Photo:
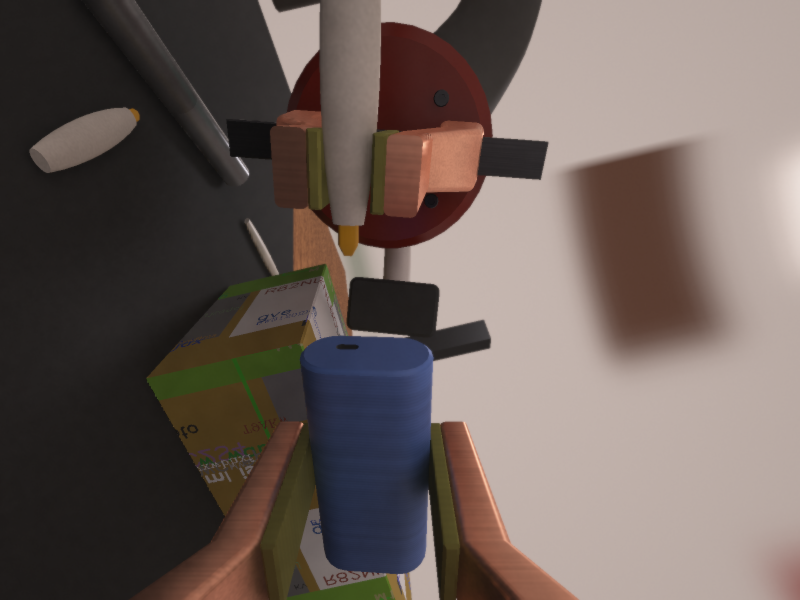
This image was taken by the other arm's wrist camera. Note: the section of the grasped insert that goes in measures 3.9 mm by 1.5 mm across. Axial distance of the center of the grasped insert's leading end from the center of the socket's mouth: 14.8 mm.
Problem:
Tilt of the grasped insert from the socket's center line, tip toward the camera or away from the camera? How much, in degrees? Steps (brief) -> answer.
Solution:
Tip at [348, 255]
30 mm back along its center line: [350, 82]
If it were straight, that would be at [337, 82]
The difference has a component of 0.3 px toward the camera
At about 0.58 px/mm, that's 0.3 / 0.58 = 0.5 mm
Its back end leans asin(0.5 / 30) = 1° that way, so its tip points away from the camera
=> 1° away

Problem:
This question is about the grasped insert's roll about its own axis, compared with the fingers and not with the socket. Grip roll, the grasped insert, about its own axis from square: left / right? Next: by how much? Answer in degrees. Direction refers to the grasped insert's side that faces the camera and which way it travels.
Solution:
12° right

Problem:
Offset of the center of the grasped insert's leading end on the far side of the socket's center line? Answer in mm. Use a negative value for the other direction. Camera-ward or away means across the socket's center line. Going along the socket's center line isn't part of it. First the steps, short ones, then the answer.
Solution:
Tip at [348, 255], socket at [347, 346]
Gap along the axis ≈ 14.8 mm
Pushed straight in, it lands at [352, 322]
Its miss has a component of 24.0 px away from the camera
Scale that way ≈ 2.34 px/mm
Offset = 24.0 / 2.34 = 10.3 mm
=> 10.3

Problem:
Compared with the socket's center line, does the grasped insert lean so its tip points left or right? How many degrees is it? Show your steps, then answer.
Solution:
Tip at [348, 255]
30 mm back along its center line: [350, 82]
If it were straight, that would be at [337, 82]
The difference has a component of 12.3 px right
At about 6.06 px/mm, that's 12.3 / 6.06 = 2.0 mm
Its back end leans asin(2.0 / 30) = 4° that way, so its tip points left
=> 4° left

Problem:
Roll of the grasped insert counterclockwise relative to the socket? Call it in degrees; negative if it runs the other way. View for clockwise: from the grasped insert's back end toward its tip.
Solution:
12

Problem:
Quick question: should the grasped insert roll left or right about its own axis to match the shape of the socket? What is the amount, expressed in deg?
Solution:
12° left

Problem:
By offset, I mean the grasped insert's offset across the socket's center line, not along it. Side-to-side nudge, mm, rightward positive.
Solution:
-1.3 mm

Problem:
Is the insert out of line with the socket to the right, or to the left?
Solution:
right
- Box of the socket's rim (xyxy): [335, 344, 358, 349]
